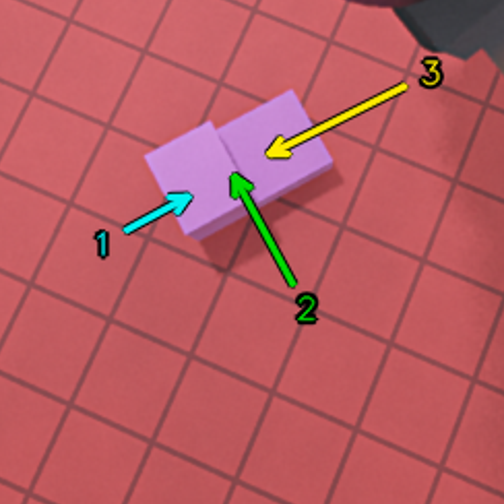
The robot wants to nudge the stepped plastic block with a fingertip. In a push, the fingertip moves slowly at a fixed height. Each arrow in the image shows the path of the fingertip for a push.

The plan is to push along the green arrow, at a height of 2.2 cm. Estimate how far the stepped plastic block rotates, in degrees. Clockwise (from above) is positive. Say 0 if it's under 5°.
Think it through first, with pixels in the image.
The push goes from (292, 284) to (234, 176).
In the image, it goes mostly up.
The center of mass is at (231, 170).
The push's line passes through the center of mass.
Pushing up, through the center of mass, slides it with almost no turn.
Answer: 0
